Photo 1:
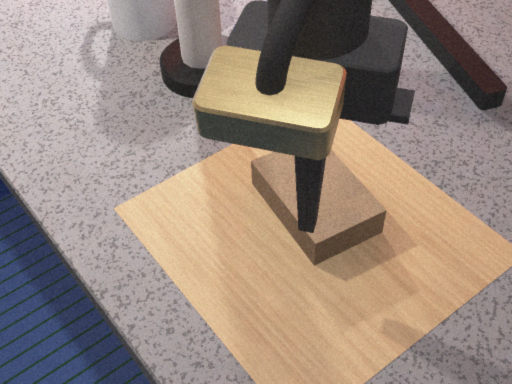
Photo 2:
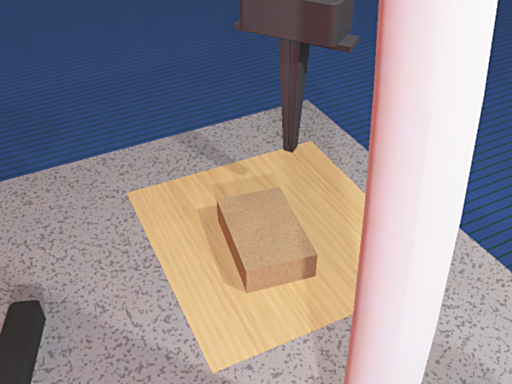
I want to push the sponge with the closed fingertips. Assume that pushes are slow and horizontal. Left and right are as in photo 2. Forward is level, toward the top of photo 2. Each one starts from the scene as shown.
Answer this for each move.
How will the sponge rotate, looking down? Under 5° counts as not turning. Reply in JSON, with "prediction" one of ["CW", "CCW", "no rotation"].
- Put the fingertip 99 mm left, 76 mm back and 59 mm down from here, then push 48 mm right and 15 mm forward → {"prediction": "CW"}
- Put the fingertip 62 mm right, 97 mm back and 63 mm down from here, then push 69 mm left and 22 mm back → {"prediction": "CW"}
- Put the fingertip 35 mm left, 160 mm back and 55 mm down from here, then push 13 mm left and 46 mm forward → {"prediction": "CW"}
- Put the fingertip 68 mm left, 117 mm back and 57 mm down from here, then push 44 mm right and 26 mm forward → {"prediction": "CCW"}
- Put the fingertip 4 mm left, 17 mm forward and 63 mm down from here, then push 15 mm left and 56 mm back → {"prediction": "no rotation"}
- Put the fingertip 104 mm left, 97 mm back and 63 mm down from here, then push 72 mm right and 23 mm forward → {"prediction": "no rotation"}
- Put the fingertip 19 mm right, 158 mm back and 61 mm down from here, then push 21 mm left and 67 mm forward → {"prediction": "CCW"}
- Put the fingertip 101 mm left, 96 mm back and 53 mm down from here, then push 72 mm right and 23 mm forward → {"prediction": "no rotation"}
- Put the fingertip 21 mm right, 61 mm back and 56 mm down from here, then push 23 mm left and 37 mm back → {"prediction": "CW"}
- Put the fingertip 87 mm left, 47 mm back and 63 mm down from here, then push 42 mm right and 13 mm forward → {"prediction": "CW"}
